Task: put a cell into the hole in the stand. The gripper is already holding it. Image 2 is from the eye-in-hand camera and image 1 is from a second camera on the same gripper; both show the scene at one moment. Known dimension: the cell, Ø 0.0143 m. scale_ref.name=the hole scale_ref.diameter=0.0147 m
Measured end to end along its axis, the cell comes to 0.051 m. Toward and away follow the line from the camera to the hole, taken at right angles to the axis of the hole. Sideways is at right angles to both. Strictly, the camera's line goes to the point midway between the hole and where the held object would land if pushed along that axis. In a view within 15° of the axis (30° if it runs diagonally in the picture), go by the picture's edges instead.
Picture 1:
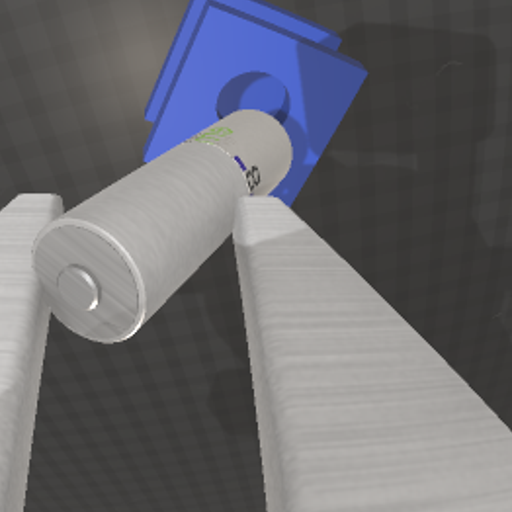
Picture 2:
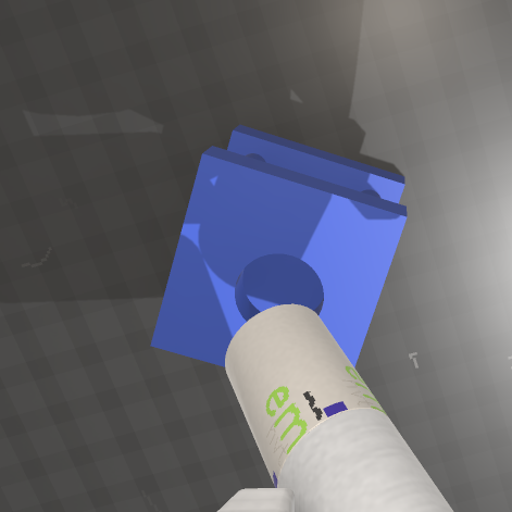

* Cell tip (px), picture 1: [252, 149]
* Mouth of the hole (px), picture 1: [253, 106]
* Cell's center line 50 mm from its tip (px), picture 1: [83, 284]
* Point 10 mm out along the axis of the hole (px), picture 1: [261, 130]
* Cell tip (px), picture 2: [275, 347]
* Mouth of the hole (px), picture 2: [279, 295]
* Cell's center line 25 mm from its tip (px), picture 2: [353, 488]
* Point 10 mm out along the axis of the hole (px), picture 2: [267, 325]
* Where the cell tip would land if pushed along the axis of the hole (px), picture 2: [294, 293]
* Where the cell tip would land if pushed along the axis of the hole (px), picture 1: [240, 107]
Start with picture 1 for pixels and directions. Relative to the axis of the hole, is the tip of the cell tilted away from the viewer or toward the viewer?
Away
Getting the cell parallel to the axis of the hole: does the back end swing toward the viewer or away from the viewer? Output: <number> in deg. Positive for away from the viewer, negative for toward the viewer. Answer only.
21
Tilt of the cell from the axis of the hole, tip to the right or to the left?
Right
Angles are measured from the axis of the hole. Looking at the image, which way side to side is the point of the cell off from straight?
Right
